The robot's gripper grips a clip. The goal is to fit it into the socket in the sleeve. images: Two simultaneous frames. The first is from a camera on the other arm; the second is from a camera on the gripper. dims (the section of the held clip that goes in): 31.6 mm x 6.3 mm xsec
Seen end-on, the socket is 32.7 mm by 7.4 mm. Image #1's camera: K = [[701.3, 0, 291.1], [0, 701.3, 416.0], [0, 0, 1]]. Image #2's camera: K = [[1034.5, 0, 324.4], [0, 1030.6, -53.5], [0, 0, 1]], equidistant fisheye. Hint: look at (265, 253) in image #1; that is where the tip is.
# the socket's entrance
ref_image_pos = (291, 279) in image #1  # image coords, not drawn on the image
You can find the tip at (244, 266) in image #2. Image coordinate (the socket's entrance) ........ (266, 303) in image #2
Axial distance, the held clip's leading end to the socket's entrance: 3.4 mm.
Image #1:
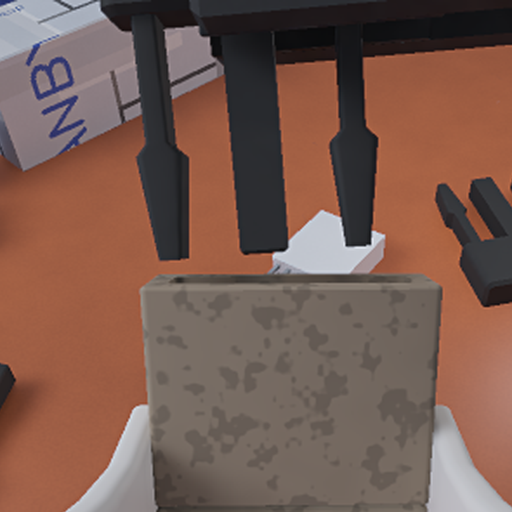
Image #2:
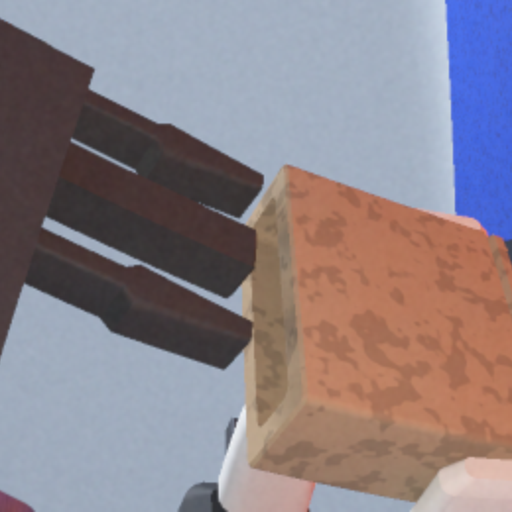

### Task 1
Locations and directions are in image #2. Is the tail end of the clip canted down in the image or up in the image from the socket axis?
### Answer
Up
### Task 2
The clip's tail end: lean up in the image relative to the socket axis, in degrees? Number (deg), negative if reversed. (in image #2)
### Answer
+6
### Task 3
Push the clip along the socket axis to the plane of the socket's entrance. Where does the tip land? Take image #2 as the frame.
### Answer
(271, 274)
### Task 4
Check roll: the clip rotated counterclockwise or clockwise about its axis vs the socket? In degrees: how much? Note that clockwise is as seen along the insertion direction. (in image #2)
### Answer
2° clockwise
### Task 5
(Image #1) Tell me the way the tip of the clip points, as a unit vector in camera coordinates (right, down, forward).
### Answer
[0.07, 0.97, 0.25]
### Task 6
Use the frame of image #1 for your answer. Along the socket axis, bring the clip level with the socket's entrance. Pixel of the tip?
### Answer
(266, 278)
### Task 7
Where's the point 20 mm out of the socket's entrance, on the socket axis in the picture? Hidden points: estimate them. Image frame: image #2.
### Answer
(103, 250)
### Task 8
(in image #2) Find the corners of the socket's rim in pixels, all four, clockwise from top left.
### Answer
(274, 192), (289, 393), (257, 432), (249, 232)
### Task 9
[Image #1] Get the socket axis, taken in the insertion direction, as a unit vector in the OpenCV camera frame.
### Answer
[0.00, 0.95, 0.32]
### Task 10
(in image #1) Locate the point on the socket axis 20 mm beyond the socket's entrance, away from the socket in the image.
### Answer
(290, 121)
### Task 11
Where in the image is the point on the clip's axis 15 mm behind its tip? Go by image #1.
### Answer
(256, 136)
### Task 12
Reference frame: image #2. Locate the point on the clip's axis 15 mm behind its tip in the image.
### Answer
(129, 213)
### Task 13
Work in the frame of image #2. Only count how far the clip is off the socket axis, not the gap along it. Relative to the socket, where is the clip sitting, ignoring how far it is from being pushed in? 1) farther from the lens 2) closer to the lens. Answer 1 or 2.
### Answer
1
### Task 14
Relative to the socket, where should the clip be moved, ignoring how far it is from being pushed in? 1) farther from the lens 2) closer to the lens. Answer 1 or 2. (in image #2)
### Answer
2
